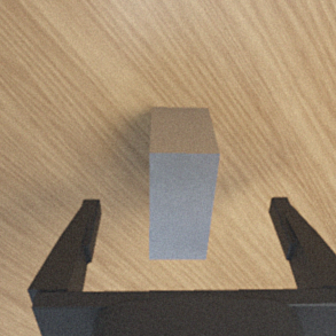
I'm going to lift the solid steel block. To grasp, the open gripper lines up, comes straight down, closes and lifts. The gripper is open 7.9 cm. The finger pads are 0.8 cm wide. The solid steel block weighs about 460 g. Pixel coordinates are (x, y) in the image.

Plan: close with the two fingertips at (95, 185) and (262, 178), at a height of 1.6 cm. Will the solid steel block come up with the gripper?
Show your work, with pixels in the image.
Way in: clear.
The fingers overlap it by 2.1 cm from their tips.
Width at the pads: 2.6 cm
Once gripped, the pads press on it head-on.
Weight: about 460 g
Center of mass: (178, 183), 0.2 cm horizontally from the middle of where it's gripped
The pads can hold that.
Answer: Yes.
